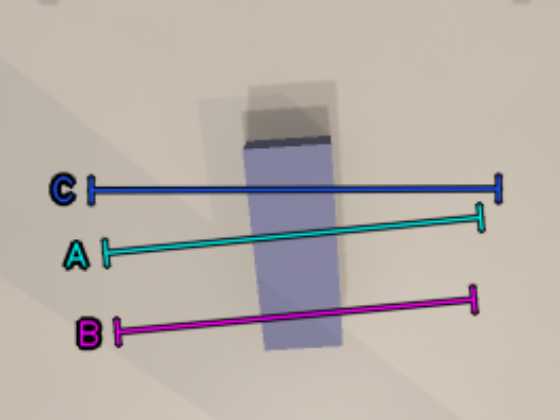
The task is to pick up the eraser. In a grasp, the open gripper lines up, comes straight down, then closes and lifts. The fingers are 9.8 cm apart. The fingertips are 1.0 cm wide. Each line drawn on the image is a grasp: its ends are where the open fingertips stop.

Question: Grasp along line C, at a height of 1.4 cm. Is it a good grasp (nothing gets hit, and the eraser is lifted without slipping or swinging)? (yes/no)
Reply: no
